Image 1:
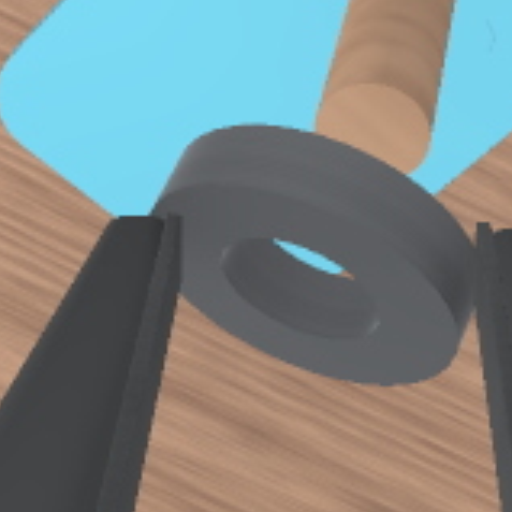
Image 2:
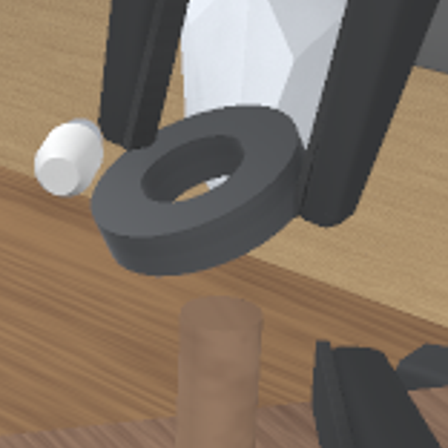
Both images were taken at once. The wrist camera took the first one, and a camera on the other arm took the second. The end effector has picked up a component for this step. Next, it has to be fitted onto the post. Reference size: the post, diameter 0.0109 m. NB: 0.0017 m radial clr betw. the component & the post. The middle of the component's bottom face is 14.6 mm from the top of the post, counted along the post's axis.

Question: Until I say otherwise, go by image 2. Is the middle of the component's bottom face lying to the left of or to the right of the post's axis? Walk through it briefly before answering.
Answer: Leading end at (210, 208), post at (221, 313)
Gap along the axis ≈ 14.6 mm
Pushed straight on, it lands at (206, 310)
Its miss has a component of 15.4 px left
Scale that way ≈ 7.55 px/mm
Offset = 15.4 / 7.55 = 2.0 mm
Answer: left

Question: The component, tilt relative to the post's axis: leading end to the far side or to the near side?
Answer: far side

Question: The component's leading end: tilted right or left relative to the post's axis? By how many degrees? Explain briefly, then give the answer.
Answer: Leading end at (210, 208)
10 mm back along its center line: (182, 145)
If it were straight, that would be at (213, 135)
The difference has a component of 30.4 px left
At about 7.91 px/mm, that's 30.4 / 7.91 = 3.8 mm
Its rear end leans asin(3.8 / 10) = 22° that way, so its leading end points right
Answer: right, 22°
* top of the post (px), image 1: (372, 134)
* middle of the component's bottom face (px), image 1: (327, 229)
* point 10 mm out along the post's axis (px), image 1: (358, 195)
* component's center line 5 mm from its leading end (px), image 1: (305, 276)
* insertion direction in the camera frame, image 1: [0.16, -0.54, 0.83]
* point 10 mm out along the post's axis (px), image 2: (224, 243)
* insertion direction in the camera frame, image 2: [-0.01, 0.92, 0.40]
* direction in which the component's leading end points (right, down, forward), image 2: [0.39, 0.78, 0.49]
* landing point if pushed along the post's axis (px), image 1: (350, 138)

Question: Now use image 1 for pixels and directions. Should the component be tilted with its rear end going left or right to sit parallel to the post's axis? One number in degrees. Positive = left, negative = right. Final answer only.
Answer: -10

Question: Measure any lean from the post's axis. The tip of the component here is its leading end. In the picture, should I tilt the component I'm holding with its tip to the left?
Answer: Yes

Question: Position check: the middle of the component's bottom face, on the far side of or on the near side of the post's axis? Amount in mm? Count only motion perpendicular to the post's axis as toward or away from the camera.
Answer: far side, 1.0 mm
